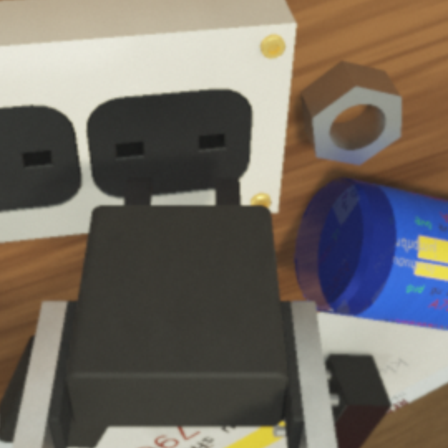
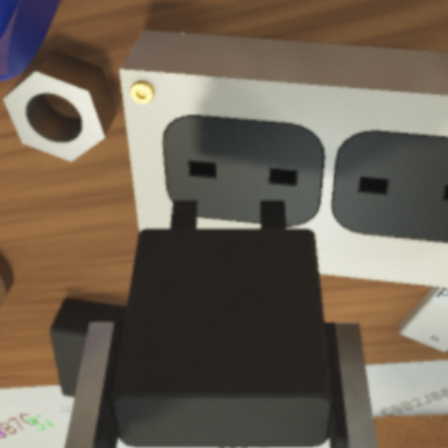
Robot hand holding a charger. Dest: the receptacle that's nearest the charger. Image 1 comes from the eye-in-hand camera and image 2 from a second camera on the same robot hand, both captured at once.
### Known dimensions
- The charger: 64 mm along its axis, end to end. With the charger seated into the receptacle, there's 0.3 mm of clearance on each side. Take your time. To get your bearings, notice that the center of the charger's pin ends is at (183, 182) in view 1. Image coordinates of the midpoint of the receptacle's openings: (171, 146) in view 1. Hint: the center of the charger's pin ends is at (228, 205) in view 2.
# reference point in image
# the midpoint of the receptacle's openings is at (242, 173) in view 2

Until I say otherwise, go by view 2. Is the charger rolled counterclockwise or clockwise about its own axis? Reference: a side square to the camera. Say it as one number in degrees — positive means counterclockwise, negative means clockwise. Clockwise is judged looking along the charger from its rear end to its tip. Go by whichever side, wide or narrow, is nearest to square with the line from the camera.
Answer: 2

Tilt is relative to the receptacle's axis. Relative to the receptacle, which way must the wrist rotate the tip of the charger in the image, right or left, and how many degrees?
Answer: Right, 9 degrees

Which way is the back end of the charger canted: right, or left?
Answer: It's canted right.

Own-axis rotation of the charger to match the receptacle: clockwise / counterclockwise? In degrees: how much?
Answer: 0°
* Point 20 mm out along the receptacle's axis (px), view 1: (181, 197)
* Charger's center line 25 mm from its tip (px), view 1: (181, 253)
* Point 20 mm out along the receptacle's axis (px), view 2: (229, 220)
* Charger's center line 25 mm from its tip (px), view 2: (226, 275)
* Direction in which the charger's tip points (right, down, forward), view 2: [0.00, -0.66, 0.75]
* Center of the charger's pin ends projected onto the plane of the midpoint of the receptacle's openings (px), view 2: (238, 172)
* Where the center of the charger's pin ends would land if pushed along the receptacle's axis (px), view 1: (175, 147)

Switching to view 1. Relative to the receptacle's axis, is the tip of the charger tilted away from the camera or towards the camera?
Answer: Away
